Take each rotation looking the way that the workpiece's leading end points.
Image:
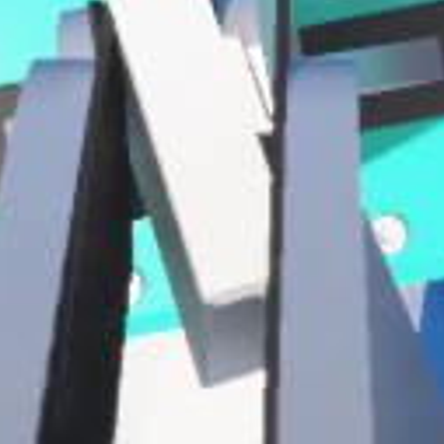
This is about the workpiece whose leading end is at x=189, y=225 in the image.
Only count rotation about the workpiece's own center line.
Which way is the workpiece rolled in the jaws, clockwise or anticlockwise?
anticlockwise
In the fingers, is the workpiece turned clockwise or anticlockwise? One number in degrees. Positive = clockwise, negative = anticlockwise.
-20
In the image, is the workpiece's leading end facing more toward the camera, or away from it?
away
